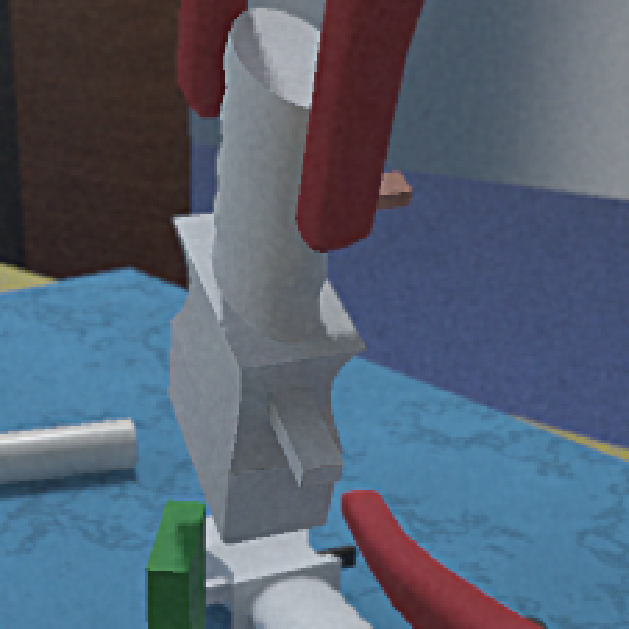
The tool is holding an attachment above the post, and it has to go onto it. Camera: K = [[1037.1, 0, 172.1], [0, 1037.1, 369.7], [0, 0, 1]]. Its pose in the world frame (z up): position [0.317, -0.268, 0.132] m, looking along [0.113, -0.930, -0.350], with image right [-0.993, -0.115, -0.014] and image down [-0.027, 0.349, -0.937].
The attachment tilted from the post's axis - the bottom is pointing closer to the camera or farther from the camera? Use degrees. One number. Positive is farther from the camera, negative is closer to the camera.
+23.5
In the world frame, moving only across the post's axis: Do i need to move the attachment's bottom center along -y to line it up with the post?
No
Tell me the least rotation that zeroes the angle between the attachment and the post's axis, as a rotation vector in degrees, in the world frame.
[23, 5, 0]
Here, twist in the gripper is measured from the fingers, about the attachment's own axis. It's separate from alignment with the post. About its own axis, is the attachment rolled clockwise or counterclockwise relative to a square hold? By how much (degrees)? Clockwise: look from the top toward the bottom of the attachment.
Clockwise, 8.7 degrees
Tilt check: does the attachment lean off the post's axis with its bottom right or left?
Left
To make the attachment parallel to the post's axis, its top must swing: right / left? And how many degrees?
Left, 3.2 degrees
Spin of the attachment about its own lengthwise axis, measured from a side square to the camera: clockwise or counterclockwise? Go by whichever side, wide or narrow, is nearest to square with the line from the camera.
Counterclockwise
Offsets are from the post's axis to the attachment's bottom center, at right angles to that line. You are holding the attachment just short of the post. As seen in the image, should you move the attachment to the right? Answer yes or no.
No
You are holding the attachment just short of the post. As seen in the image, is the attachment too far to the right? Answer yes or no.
Yes
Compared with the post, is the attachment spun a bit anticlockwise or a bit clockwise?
anticlockwise
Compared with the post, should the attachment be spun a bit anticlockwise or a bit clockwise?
clockwise
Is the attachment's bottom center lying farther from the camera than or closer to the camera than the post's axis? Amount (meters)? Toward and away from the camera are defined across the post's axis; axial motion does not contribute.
Farther, 0.0016 m
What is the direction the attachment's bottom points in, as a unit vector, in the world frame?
[0.09, -0.39, -0.92]
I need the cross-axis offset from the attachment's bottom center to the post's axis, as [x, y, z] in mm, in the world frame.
[7.9, 2.2, 0.0]
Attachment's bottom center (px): (243, 455)
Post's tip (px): (177, 533)
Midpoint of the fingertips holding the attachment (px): (264, 167)
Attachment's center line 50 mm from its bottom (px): (287, 78)
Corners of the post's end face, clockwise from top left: (166, 499), (205, 502), (189, 572), (145, 569)
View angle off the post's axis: 60.6 degrees
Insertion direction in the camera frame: [0.01, 0.94, 0.35]
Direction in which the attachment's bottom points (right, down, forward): [-0.03, 0.72, 0.69]
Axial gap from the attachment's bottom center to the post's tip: 0.0099 m
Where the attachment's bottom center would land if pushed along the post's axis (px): (242, 527)
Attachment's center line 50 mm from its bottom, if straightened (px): (248, 20)
